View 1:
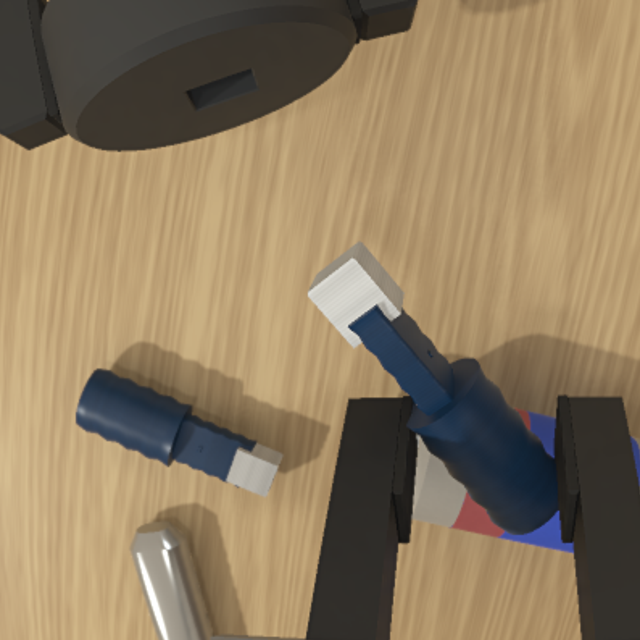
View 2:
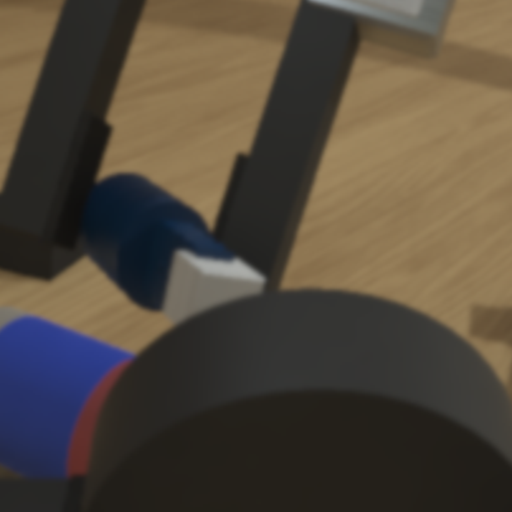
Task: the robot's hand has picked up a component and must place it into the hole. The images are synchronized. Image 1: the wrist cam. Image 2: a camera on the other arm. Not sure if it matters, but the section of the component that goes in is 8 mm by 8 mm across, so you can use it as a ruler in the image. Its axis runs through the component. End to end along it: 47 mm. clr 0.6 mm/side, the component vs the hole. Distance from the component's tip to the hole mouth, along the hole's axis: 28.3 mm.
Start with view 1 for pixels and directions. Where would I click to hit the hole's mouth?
[222, 90]

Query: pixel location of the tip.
[333, 266]

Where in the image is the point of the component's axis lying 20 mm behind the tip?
[426, 374]

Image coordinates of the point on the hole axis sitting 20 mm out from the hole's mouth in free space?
[264, 224]

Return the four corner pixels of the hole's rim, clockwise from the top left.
[185, 92], [251, 68], [257, 89], [197, 111]

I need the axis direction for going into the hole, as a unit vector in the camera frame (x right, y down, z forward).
[-0.31, -0.94, -0.17]

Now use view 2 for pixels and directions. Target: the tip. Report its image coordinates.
[227, 308]

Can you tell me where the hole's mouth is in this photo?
[293, 467]

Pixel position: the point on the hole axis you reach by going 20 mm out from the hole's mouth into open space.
[289, 349]

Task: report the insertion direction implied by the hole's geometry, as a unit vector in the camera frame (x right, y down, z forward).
[0.02, 0.69, -0.73]

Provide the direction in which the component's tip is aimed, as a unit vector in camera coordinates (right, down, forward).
[0.39, 0.45, -0.80]

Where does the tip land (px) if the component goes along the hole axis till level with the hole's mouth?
[222, 467]

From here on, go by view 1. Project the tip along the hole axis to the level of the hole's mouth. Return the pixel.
[271, 73]

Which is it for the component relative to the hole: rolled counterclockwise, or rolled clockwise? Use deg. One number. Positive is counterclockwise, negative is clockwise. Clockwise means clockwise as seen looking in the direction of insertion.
18

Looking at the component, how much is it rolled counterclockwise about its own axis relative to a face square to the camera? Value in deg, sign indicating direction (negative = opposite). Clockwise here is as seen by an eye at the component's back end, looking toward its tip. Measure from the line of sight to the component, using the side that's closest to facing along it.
18

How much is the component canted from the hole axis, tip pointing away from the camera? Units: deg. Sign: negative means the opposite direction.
-14

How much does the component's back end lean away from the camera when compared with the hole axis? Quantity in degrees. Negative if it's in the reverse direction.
14

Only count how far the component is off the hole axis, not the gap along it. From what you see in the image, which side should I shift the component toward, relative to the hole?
The left
